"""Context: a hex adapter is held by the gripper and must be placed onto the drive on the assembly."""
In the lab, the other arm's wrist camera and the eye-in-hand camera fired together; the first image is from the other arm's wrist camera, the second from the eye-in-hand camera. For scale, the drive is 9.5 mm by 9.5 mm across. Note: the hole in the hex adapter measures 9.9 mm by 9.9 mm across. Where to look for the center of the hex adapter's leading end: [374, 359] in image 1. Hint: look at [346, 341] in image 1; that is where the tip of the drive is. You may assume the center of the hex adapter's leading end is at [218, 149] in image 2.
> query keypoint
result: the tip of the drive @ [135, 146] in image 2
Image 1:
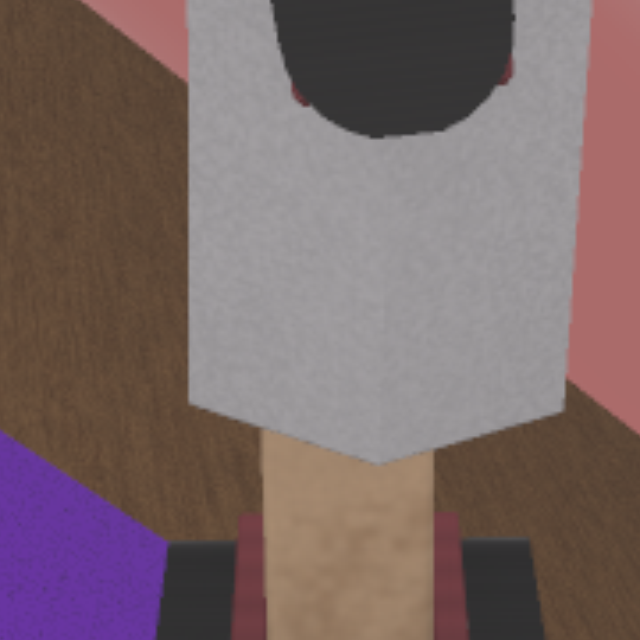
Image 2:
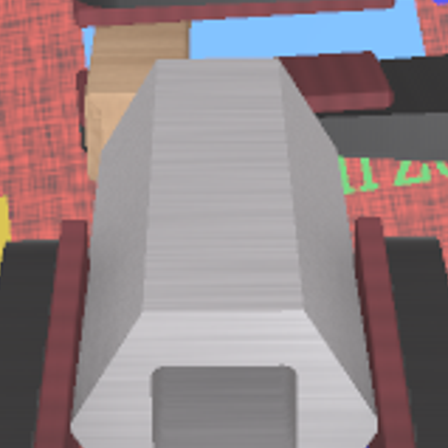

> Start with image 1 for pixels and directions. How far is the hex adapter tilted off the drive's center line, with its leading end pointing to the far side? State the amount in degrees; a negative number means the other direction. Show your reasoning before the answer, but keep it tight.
Leading end at [374, 359]
10 mm back along its center line: [379, 183]
If it were straight, that would be at [372, 183]
The difference has a component of 0.4 px to the near side
At about 7.93 px/mm, that's 0.4 / 7.93 = 0.1 mm
Its back end leans asin(0.1 / 10) = 1° that way, so its leading end points to the far side
Answer: 1

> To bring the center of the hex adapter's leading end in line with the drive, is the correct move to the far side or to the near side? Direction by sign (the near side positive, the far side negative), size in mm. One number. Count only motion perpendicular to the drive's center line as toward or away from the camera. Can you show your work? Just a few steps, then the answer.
Image 1: leading end at [374, 359], drive at [346, 341]
Image 2: leading end at [218, 149], drive at [135, 146]
Let g be the gap along the axis, d the offset away from image 1's camera, and s the offset to the right in image 1
s ≈ 1.5 mm
In image 1 it looks -1.0 mm out along the axis: 0.88 g + 0.47 d = -1.0
In image 2 it looks 7.5 mm across the axis (right is positive): -1.0 d - 0.09 s = 7.5
Solving: g = 2.9 mm, d = -7.6 mm
Answer: -7.6

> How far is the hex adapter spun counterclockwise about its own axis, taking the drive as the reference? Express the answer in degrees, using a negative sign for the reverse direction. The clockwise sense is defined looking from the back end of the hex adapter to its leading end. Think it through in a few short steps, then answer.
Across its leading end, its midline runs from [195, 355] to [552, 363]
Matched to the drive, that would run from [195, 355] to [552, 363]
So it's rolled about 0°
Answer: 0

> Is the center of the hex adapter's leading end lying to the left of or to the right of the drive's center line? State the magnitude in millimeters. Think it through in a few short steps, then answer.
Leading end at [374, 359], drive at [346, 341]
Gap along the axis ≈ 3.0 mm
Pushed straight on, it lands at [374, 410]
Its miss has a component of 27.5 px right
Scale that way ≈ 18.38 px/mm
Offset = 27.5 / 18.38 = 1.5 mm
Answer: right, 1.5 mm

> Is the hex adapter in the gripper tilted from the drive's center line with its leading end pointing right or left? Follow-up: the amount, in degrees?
left, 2°
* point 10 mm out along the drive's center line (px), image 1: [344, 177]
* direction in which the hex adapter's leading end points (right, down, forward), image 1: [-0.02, 0.94, 0.35]
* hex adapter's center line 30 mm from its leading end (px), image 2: [222, 347]
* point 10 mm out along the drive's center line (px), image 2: [131, 205]
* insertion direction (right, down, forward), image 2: [0.02, -0.38, 0.92]
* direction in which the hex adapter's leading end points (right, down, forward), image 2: [0.01, -0.35, 0.94]
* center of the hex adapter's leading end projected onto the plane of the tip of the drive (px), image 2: [218, 132]

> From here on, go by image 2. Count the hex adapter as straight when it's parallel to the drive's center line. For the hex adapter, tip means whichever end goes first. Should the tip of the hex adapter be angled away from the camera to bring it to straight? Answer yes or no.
no

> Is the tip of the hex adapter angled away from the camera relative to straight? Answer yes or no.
yes
